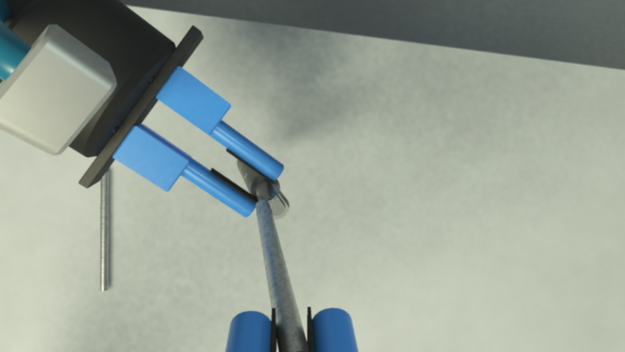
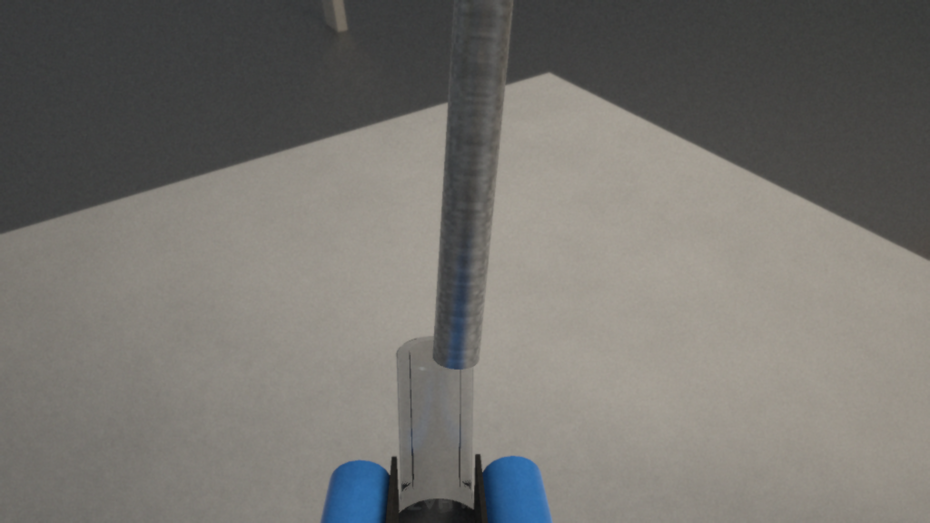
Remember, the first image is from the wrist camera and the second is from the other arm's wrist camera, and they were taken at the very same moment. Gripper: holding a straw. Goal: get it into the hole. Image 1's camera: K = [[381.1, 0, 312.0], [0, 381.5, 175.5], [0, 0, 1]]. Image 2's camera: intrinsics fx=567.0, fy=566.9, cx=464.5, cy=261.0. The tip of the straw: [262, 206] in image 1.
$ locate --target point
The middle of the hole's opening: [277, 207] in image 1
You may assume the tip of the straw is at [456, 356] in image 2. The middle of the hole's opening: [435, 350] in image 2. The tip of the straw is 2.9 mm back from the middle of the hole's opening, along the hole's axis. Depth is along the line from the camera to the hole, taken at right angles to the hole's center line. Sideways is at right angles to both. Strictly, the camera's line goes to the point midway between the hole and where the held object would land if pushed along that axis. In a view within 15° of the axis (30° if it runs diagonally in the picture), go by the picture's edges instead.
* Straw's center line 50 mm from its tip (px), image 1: [270, 244]
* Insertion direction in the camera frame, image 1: [-0.29, -0.25, 0.92]
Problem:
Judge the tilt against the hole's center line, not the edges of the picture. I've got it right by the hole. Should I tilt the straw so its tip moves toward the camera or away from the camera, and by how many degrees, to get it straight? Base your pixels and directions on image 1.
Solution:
Tip toward the camera, 3°
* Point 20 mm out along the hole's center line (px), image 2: [434, 249]
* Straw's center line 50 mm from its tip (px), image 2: [479, 53]
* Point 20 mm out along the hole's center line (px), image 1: [285, 220]
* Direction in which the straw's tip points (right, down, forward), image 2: [-0.07, 0.93, 0.36]
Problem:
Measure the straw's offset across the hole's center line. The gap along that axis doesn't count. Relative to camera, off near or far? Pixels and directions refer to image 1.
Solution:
Near
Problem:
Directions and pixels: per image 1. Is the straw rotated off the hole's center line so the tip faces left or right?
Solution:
Right
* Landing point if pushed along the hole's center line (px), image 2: [455, 371]
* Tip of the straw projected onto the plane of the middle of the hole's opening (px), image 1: [261, 205]
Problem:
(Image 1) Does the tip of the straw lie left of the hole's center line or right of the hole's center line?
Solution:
Left
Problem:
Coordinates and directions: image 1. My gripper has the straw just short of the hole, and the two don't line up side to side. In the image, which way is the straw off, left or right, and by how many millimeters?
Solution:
Left, 7 mm
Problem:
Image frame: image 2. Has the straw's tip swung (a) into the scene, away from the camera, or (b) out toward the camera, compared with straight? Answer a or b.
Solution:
a
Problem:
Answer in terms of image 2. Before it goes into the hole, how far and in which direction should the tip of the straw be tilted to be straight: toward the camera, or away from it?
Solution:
5° toward the camera
